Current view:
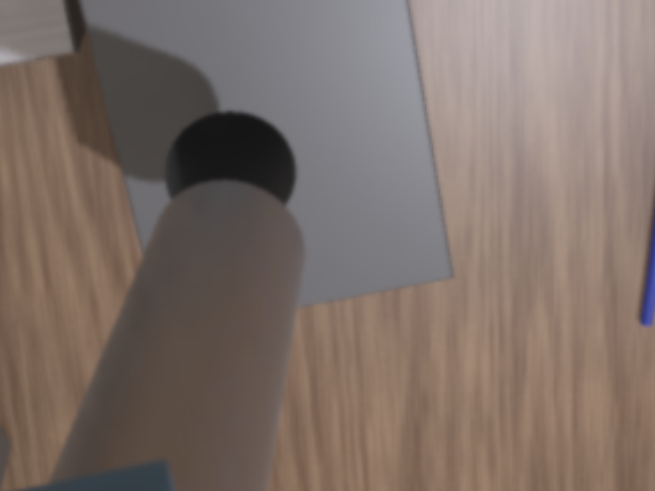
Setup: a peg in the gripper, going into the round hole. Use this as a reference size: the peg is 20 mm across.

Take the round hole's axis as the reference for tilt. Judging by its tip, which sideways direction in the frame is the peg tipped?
Right

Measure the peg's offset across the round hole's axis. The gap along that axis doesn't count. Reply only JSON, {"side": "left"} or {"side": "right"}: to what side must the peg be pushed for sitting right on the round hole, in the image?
{"side": "right"}

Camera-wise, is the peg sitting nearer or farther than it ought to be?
nearer

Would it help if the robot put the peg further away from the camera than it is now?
Yes

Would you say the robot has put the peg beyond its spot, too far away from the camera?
No

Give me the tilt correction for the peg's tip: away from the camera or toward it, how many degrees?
Away from the camera, 2°

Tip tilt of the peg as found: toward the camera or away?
As found, the tip is tilted 2° toward the camera.

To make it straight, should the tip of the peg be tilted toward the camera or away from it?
The tip should be tilted 2° away from the camera.
